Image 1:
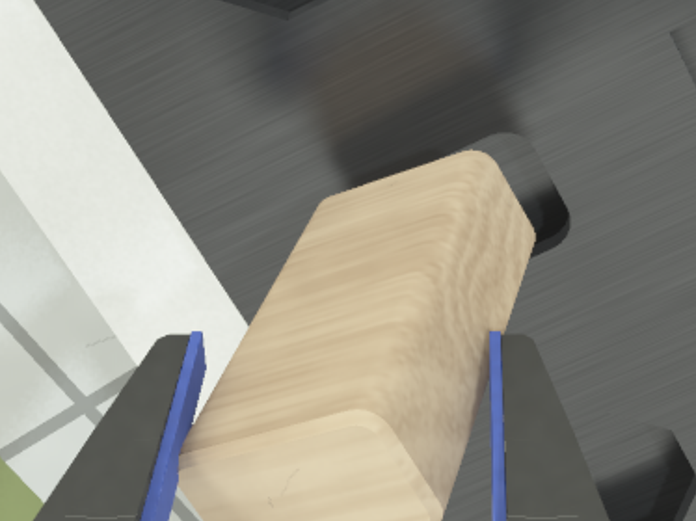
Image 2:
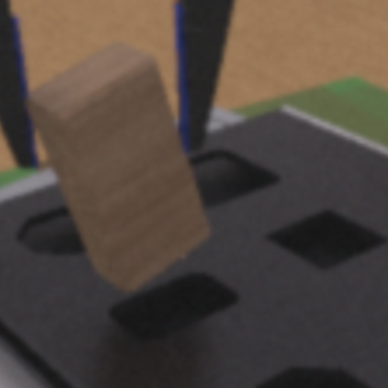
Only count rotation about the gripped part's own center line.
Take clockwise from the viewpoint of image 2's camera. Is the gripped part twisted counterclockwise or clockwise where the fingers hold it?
counterclockwise
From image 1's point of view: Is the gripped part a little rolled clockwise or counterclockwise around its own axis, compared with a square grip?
counterclockwise
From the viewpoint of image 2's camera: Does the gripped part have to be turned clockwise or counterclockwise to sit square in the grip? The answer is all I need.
clockwise
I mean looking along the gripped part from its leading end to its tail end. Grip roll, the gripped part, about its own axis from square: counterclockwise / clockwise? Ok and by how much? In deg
clockwise, 28°
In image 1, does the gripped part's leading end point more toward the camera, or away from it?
away
